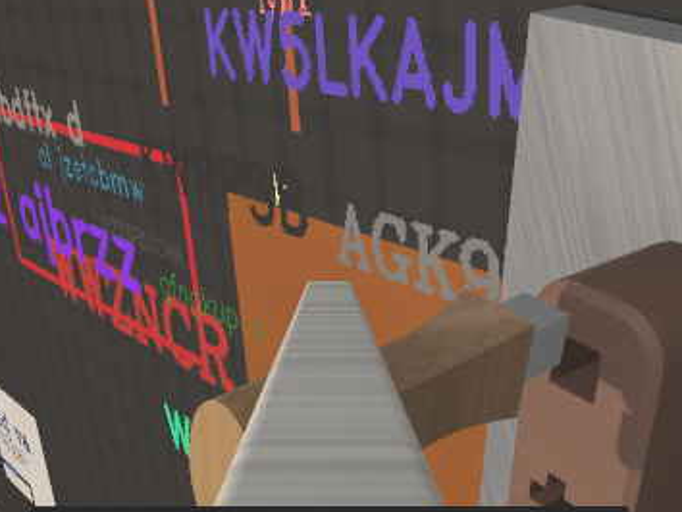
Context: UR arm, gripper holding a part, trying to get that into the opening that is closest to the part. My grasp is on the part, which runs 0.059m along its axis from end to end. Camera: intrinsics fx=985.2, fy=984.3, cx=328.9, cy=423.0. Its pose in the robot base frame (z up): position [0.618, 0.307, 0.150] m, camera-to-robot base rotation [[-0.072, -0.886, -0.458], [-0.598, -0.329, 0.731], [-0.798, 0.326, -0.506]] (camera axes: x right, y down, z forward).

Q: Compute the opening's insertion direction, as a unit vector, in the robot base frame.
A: [0.00, 0.00, -1.00]

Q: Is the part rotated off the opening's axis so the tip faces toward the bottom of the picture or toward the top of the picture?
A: Up

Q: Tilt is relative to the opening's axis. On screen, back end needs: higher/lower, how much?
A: Higher, 3.3°

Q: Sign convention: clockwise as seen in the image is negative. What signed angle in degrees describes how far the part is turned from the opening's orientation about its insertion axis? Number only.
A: -4.3

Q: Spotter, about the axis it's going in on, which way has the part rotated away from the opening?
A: Clockwise

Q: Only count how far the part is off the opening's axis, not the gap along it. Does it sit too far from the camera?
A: No.

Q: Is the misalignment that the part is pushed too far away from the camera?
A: No

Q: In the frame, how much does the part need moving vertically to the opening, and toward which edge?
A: 7.6 mm, toward the bottom edge

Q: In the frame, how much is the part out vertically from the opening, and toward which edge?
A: 7.6 mm, toward the top edge

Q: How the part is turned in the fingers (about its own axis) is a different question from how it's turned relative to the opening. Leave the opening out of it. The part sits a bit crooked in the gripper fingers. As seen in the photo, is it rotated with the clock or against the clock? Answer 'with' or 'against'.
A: with

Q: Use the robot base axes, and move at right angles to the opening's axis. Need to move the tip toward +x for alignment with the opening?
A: No

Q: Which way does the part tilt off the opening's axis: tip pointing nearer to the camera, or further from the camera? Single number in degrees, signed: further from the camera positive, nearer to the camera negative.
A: +3.9

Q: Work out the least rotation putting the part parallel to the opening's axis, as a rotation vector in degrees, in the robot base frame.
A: [-5, 1, 0]

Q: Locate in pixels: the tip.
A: (543,327)

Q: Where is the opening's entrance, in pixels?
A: (574,368)

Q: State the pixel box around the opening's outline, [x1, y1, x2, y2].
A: [548, 332, 601, 405]

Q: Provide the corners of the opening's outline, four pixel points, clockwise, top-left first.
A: (555,332), (601,354), (592,405), (548,381)

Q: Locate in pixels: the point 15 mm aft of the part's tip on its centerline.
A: (477,360)

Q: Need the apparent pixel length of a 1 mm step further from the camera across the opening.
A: 4.7

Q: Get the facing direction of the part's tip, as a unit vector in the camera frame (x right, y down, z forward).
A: [0.74, -0.36, 0.56]

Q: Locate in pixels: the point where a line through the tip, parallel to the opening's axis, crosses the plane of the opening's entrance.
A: (569,317)
